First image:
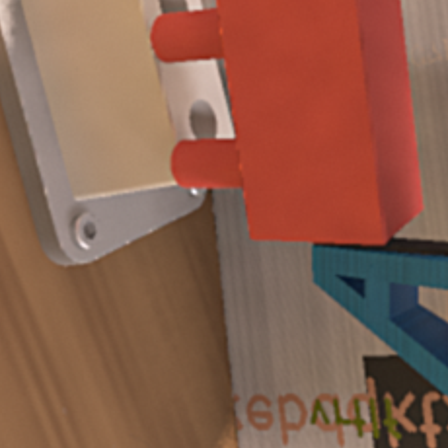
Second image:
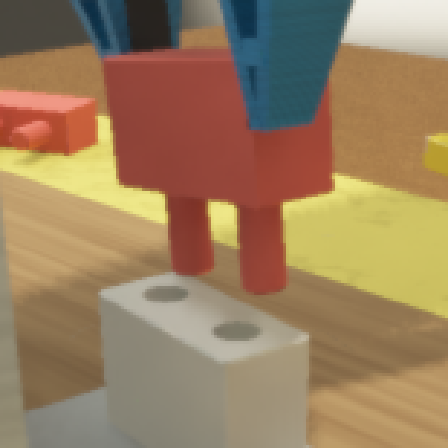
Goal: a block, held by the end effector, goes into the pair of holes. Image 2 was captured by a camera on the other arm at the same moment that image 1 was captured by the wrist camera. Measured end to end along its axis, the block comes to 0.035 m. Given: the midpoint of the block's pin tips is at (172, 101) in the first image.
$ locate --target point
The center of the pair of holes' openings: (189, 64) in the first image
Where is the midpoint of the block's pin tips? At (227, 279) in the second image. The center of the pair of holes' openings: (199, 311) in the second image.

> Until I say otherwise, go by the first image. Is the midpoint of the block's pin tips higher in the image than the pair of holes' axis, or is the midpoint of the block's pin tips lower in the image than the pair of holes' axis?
lower
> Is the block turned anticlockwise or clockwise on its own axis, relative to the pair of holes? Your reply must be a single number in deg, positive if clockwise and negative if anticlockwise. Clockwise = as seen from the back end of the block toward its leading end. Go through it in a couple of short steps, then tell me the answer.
Across its leading end, its midline runs from (159, 15) to (185, 185)
Matched to the pair of holes, that would run from (160, 15) to (184, 186)
So it's rolled about 1° anticlockwise
Answer: -1
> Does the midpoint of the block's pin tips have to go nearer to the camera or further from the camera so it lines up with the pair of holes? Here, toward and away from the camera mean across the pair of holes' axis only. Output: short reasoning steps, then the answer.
The first image: leading end at (172, 101), pair of holes at (189, 64)
The second image: leading end at (227, 279), pair of holes at (199, 311)
Let g be the gap along the axis, d the offset away from the first image's camera, and s the offset downward in the first image
s ≈ 5.1 mm
In the first image it looks -3.8 mm out along the axis: 0.82 g + 0.57 d - 0.01 s = -3.8
In the second image it looks 5.2 mm out along the axis: 0.92 g - 0.21 d + 0.32 s = 5.2
Solving: g = 1.8 mm, d = -9.2 mm
Answer: further
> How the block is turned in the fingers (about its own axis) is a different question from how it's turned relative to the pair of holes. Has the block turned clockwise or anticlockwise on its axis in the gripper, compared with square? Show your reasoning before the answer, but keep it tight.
Across its leading end, its midline runs from (159, 15) to (185, 185)
Square in the fingers, that would run from (169, 15) to (175, 188)
So it's rolled about 12° anticlockwise
Answer: anticlockwise
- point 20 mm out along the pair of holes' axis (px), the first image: (296, 38)
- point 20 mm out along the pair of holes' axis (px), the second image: (197, 186)
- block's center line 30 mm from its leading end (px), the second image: (211, 89)
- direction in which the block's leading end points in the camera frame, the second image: [0.08, 0.92, 0.39]
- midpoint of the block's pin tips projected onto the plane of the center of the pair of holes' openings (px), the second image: (227, 289)
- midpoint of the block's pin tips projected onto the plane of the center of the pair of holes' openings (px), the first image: (163, 104)
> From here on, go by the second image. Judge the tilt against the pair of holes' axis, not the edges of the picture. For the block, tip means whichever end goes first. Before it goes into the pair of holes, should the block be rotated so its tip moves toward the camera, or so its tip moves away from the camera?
It should be rotated so its tip moves away from the camera.
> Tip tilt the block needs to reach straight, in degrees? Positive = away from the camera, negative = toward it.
+6°
